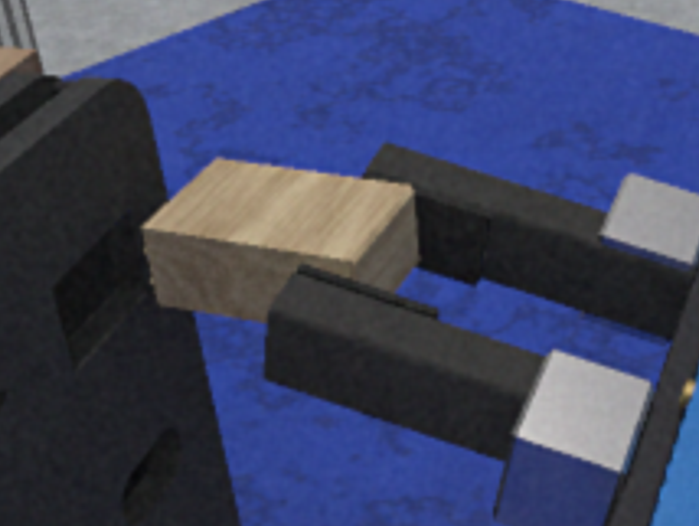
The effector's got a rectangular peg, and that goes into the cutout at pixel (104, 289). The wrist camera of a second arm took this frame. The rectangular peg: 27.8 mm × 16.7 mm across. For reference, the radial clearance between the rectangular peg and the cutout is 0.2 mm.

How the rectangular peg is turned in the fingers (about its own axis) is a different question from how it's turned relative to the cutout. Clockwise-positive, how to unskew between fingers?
-4°
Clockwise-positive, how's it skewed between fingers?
+4°
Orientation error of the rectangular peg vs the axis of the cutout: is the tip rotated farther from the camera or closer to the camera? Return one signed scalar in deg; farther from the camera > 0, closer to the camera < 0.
2
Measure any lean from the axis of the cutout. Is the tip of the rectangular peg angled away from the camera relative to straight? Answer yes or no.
yes
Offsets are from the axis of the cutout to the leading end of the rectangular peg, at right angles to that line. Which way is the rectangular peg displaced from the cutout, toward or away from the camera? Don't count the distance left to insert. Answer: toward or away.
away
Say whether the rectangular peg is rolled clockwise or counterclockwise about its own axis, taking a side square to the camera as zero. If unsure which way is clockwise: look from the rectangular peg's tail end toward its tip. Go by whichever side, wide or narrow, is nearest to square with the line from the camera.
counterclockwise
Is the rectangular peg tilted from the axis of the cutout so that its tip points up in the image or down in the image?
up
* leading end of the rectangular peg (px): [183, 229]
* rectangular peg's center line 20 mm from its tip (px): [276, 243]
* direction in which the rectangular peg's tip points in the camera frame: [-0.93, -0.17, 0.31]
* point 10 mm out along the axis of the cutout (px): [152, 294]
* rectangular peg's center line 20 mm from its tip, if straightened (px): [279, 237]
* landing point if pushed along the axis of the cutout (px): [150, 226]
